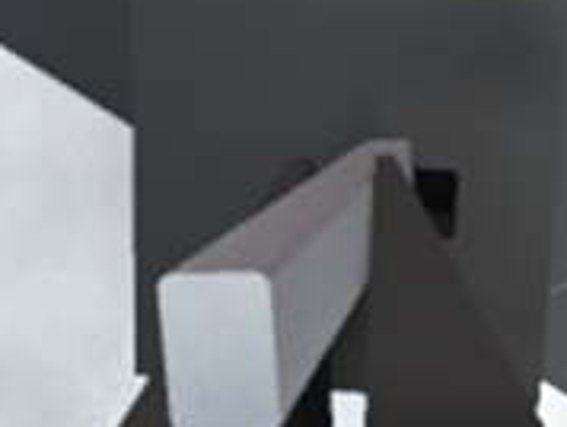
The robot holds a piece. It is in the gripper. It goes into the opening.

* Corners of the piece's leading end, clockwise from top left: (361, 141), (409, 139), (413, 208), (366, 210)
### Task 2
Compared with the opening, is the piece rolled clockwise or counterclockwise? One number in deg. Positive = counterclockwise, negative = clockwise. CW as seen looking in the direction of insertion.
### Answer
6
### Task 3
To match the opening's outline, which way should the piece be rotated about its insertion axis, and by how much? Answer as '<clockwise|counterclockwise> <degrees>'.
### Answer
clockwise 6
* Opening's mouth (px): (431, 203)
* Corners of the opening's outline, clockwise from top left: (407, 167), (459, 169), (455, 240), (404, 237)
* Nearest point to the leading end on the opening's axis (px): (428, 213)
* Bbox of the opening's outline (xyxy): [404, 167, 459, 240]
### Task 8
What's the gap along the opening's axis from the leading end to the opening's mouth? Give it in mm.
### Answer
Hard to tell from nearly end-on: probably 0 to 16 mm. A side view would settle it.
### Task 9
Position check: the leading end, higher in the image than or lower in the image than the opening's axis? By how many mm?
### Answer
Higher, 6 mm
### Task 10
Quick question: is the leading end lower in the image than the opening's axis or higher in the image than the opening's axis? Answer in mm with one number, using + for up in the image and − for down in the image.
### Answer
6
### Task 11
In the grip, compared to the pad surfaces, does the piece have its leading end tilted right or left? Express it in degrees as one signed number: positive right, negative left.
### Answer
1
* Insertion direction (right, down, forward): [0.14, -0.17, 0.98]
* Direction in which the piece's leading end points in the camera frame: [0.17, -0.17, 0.97]
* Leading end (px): (387, 175)
